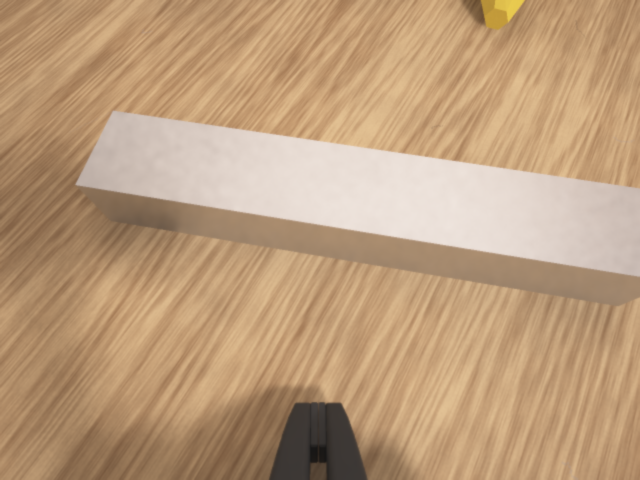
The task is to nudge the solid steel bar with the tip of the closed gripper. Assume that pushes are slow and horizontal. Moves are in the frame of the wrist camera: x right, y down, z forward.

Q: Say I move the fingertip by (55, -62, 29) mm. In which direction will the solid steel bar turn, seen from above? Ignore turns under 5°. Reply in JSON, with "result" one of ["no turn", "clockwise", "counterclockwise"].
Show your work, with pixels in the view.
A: The push goes from (318, 410) to (460, 219).
In the view, it goes mostly up.
The center of mass is at (362, 207). Projected to the push's height, it's at (361, 213).
The push's line passes right of the center of mass.
Pushing up, right of the center of mass, turns it counterclockwise.
Answer: {"result": "counterclockwise"}
